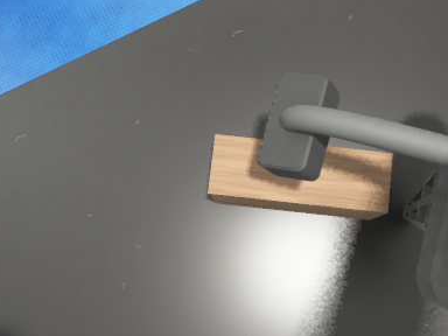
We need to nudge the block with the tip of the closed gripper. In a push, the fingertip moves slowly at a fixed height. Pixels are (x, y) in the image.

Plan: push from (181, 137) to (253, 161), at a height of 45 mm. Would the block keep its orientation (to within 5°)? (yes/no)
yes
